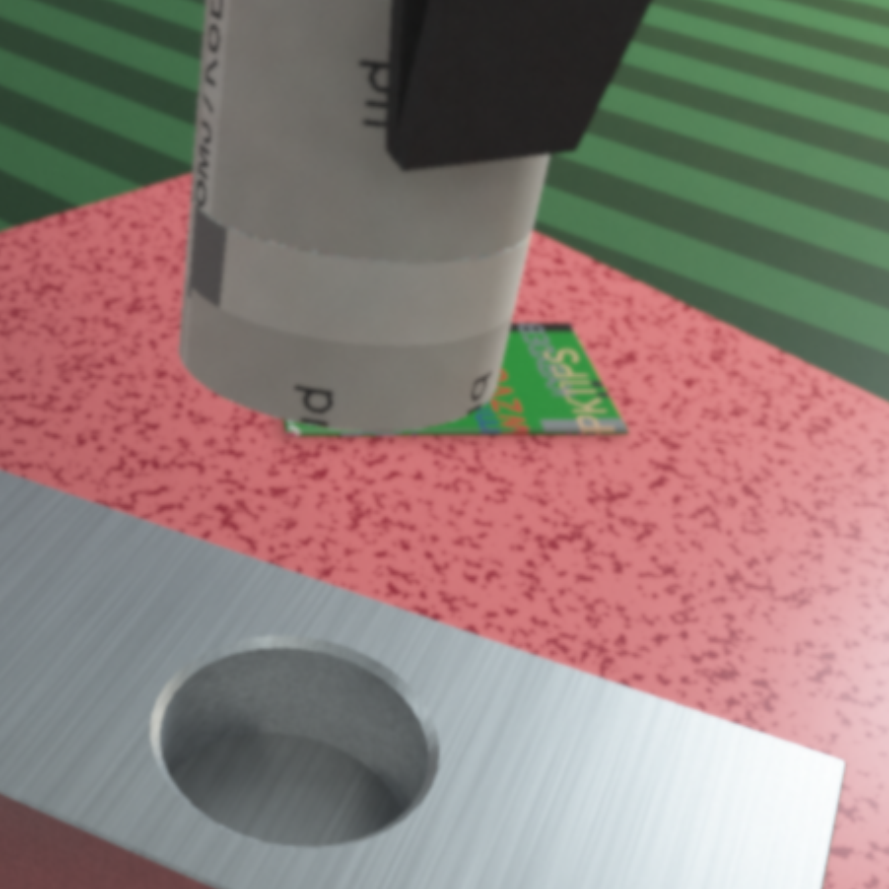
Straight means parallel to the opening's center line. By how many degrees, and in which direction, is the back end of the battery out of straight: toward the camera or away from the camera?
8°, away from the camera

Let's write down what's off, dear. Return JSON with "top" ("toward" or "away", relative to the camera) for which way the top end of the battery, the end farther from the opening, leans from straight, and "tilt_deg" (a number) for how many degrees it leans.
{"top": "away", "tilt_deg": 8}

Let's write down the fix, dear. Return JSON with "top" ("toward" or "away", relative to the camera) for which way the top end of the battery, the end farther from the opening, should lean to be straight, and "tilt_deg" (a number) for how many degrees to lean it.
{"top": "toward", "tilt_deg": 8}

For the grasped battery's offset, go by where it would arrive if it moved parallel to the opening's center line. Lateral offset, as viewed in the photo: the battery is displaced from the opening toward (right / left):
Left
